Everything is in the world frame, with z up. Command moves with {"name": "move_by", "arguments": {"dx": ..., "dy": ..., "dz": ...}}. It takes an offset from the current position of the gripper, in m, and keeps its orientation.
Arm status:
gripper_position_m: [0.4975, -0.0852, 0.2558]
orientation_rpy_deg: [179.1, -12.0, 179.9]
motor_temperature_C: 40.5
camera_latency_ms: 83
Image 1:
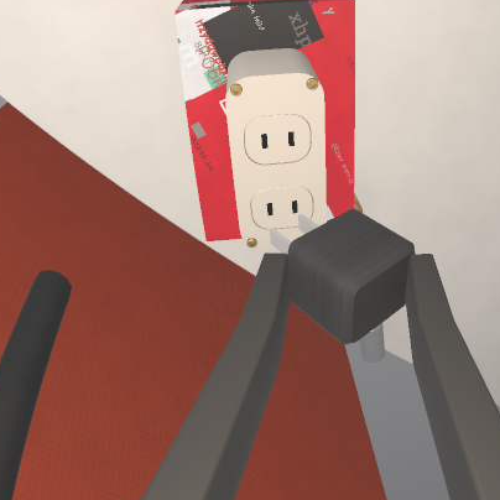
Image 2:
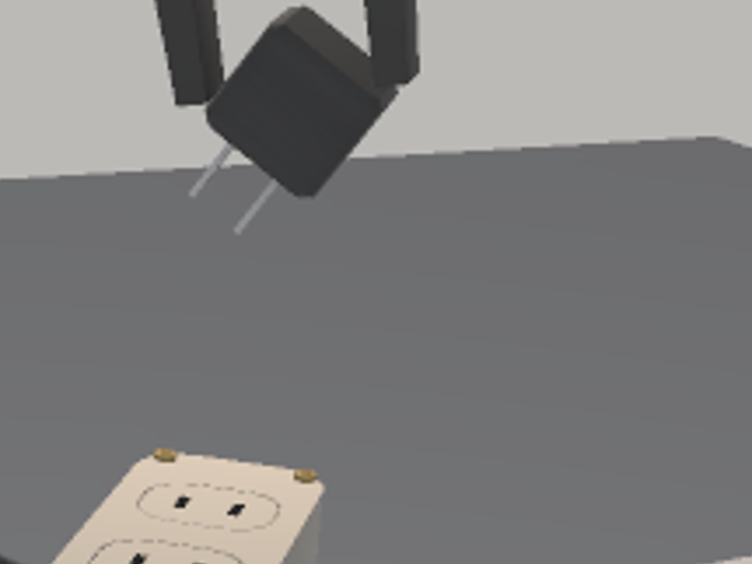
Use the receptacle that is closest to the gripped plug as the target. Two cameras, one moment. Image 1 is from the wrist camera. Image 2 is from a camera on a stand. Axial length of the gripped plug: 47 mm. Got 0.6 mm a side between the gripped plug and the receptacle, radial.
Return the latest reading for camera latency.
83 ms

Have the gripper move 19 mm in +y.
{"name": "move_by", "arguments": {"dx": 0.0000, "dy": 0.0190, "dz": 0.0000}}

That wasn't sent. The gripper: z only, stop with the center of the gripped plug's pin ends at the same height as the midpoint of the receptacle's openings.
{"name": "move_by", "arguments": {"dx": 0.0000, "dy": 0.0000, "dz": -0.0693}}
